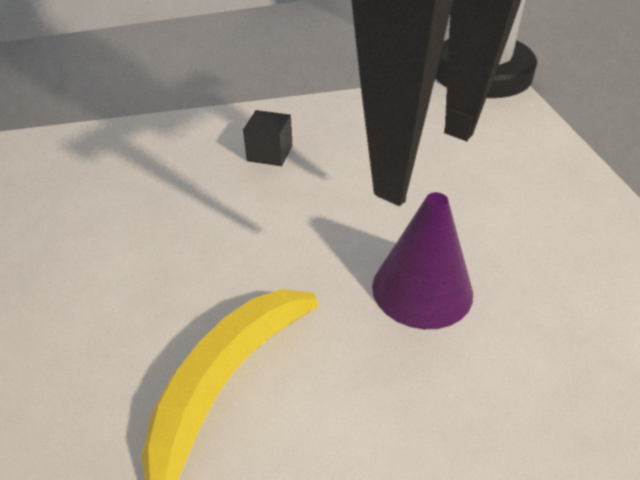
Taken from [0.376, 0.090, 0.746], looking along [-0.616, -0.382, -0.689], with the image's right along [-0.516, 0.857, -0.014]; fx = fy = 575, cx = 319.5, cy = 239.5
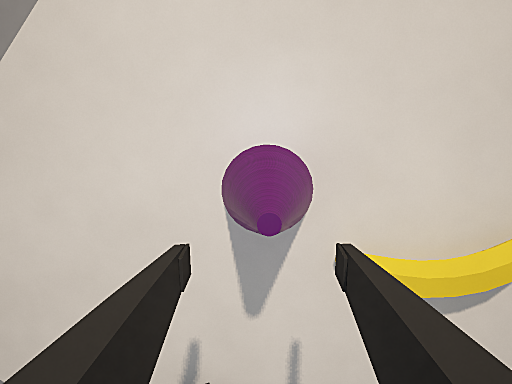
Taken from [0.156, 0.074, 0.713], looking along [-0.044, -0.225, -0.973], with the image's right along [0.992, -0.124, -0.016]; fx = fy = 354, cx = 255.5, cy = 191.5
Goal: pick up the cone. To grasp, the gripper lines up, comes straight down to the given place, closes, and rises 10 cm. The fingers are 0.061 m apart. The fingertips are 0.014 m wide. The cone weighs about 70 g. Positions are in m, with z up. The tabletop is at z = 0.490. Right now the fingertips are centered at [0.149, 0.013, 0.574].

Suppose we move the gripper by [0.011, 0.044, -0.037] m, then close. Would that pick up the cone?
No.

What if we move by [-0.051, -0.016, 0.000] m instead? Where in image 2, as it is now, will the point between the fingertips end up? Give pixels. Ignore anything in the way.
[150, 305]

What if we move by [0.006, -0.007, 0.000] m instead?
[279, 272]
